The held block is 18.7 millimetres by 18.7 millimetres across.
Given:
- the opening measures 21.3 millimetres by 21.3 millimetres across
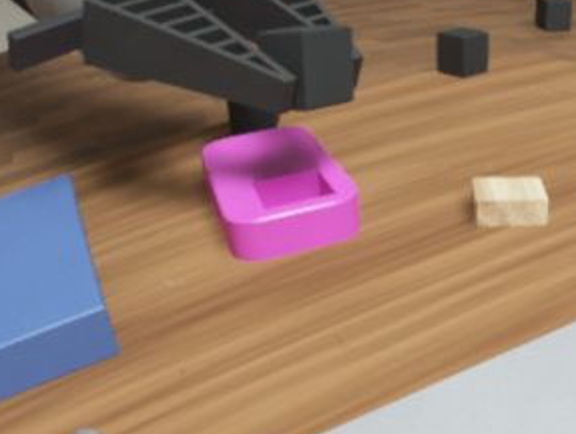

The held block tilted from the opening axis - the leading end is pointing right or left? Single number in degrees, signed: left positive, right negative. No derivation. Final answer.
+2
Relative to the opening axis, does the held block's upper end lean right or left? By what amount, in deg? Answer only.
Right, 2°
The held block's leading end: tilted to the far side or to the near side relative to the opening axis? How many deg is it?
Near side, 8°
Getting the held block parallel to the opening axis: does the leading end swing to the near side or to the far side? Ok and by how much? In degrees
Far side, 8°
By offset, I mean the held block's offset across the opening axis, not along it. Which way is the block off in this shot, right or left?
It's off to the right.
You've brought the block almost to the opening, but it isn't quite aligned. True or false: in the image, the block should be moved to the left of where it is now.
True
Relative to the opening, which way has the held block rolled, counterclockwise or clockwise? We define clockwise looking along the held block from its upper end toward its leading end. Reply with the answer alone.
Counterclockwise
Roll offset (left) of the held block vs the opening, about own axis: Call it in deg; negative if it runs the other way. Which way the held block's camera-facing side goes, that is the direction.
-29
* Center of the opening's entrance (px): (292, 188)
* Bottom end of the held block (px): (307, 105)
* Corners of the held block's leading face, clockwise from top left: (265, 108), (309, 99), (350, 102), (306, 111)
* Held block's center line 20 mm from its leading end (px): (304, 36)
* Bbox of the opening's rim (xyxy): [251, 168, 336, 209]
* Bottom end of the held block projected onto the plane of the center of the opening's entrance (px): (315, 182)
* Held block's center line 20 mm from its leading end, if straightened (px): (302, 37)
